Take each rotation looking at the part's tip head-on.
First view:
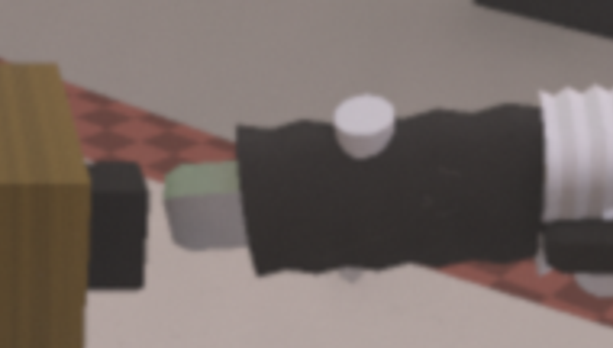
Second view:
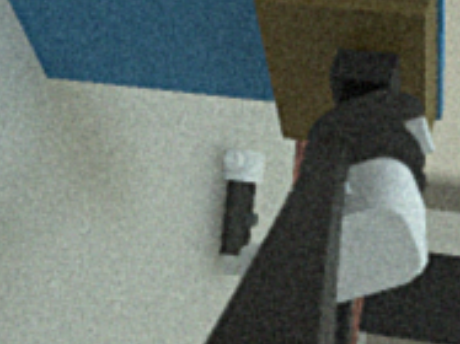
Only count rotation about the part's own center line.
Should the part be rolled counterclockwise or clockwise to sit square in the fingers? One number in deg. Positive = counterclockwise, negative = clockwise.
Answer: 19
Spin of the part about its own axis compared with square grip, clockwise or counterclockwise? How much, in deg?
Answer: clockwise, 19°
